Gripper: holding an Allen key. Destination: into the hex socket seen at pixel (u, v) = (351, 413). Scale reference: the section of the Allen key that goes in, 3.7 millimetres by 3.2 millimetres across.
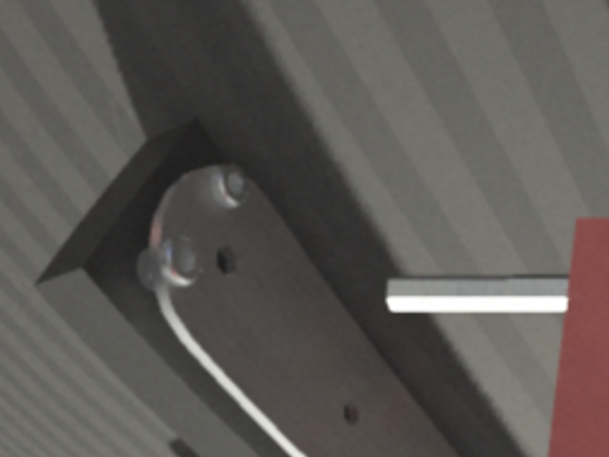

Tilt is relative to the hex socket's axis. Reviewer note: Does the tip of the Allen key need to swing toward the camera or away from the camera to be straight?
The tip needs to swing 9° away from the camera.
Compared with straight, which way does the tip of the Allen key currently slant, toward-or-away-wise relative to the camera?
Toward the camera
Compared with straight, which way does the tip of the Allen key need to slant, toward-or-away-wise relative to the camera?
Away from the camera
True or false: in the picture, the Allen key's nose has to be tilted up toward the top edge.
False
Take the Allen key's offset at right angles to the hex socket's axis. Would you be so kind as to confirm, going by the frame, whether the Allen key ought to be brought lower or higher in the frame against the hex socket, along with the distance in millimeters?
Lower, 14 mm
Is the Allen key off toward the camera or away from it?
toward
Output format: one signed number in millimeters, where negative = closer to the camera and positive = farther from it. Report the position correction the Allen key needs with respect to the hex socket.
23
